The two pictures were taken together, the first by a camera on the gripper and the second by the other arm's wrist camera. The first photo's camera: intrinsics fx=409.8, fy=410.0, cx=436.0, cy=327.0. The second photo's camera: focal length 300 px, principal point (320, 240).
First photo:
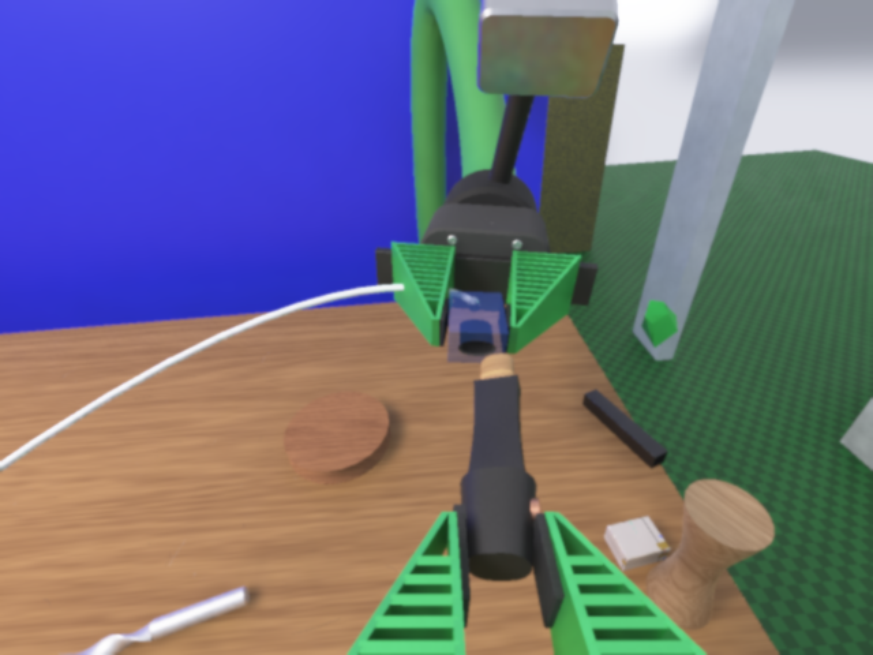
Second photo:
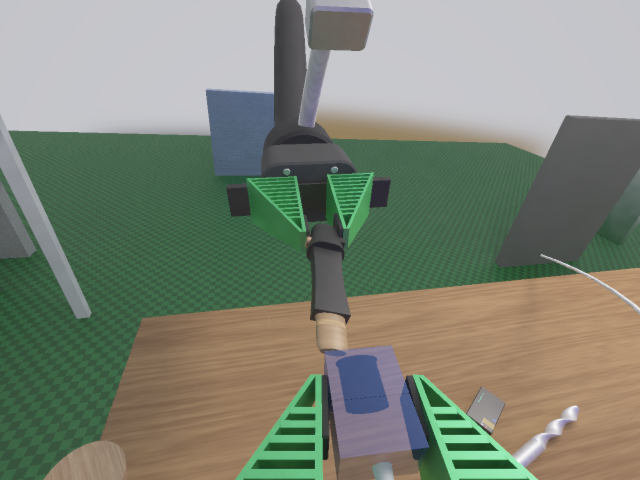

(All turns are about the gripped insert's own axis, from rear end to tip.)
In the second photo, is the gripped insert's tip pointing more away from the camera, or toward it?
toward

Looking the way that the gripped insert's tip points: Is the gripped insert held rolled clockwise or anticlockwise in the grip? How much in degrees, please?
anticlockwise, 16°

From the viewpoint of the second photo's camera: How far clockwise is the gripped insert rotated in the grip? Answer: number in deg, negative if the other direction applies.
+16
